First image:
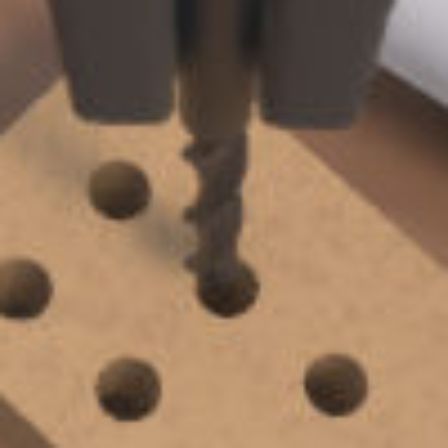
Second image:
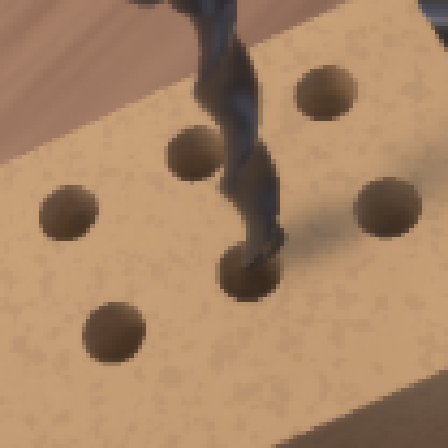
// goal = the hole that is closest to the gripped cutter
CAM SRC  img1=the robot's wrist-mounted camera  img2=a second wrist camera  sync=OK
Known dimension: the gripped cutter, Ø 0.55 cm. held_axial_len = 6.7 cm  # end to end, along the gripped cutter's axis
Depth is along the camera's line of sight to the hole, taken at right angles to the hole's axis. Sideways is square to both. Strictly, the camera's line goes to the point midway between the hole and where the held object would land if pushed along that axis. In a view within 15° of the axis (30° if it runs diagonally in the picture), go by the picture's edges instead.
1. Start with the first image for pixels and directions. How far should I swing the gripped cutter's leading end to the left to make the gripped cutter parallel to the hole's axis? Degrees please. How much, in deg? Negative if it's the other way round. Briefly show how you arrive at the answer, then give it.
Leading end at (210, 269)
50 mm back along its center line: (218, 26)
If it were straight, that would be at (325, 36)
The difference has a component of 99.6 px to the left
At about 15.51 px/mm, that's 99.6 / 15.51 = 6.4 mm
Its rear end leans asin(6.4 / 50) = 7° that way, so its leading end points to the right
Answer: 7
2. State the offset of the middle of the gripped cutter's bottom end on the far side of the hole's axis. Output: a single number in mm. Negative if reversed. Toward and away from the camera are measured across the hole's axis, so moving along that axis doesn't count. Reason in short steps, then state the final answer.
The first image: leading end at (210, 269), hole at (226, 286)
The second image: leading end at (263, 249), hole at (249, 270)
Let g be the gap along the axis, d the offset away from the first image's camera, and s the offset to the right in the first image
s ≈ -2.1 mm
In the first image it looks 0.7 mm out along the axis: 0.33 g + 0.94 d + 0.02 s = 0.7
In the second image it looks 1.2 mm out along the axis: 0.44 g - 0.87 d - 0.21 s = 1.2
Solving: g = 1.9 mm, d = 0.1 mm
Answer: 0.1
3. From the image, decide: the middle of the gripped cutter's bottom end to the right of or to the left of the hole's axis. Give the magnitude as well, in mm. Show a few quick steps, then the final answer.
Leading end at (210, 269), hole at (226, 286)
Gap along the axis ≈ 1.9 mm
Pushed straight in, it lands at (207, 275)
Its miss has a component of 21.6 px to the left
Scale that way ≈ 10.26 px/mm
Offset = 21.6 / 10.26 = 2.1 mm
Answer: left, 2.1 mm
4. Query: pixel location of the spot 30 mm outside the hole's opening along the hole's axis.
(286, 175)
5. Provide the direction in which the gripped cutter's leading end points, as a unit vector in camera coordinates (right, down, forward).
[0.04, 0.28, 0.96]
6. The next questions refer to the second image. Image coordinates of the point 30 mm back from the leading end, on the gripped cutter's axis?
(216, 49)
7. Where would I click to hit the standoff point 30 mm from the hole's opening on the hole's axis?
(171, 118)
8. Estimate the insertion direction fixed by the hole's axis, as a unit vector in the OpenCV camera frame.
[0.30, 0.48, 0.83]
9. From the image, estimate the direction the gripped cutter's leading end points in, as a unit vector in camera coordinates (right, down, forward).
[0.22, 0.58, 0.78]
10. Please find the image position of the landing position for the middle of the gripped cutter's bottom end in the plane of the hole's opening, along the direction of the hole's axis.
(267, 257)
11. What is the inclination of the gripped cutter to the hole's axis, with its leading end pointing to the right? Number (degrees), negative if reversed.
-6
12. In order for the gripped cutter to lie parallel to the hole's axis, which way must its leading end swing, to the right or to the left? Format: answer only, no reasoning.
right
